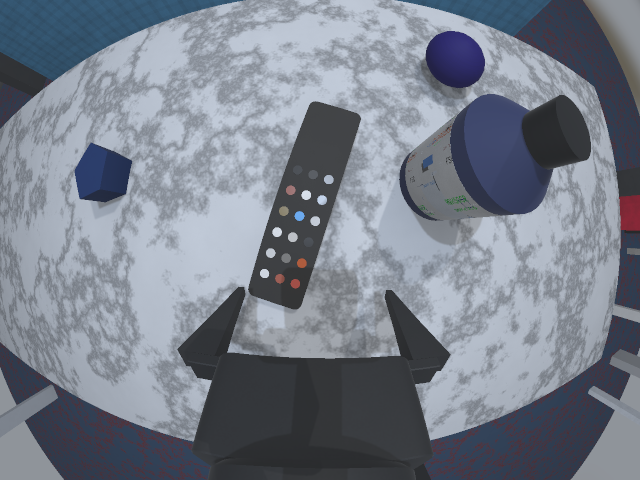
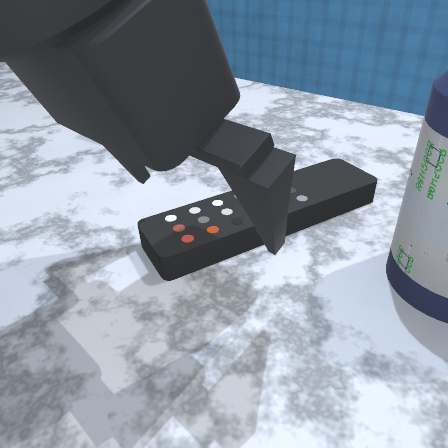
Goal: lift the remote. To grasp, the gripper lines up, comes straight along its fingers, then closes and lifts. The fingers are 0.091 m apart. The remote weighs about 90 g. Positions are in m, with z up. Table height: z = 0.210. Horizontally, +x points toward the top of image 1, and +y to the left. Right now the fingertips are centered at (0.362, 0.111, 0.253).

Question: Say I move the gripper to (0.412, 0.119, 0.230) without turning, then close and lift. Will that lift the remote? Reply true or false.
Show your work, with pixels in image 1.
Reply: Open fingertips: (242, 213) and (368, 216)
Their height above the table: 0.020 m
Way in: clear.
Between the pads: nothing. They close 0.002 m short of it.
Answer: false

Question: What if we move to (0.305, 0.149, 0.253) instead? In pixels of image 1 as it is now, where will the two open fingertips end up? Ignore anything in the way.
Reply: (202, 361) and (326, 371)

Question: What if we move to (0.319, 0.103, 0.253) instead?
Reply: (260, 350) and (391, 351)

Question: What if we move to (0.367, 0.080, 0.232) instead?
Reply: (294, 277) and (416, 278)
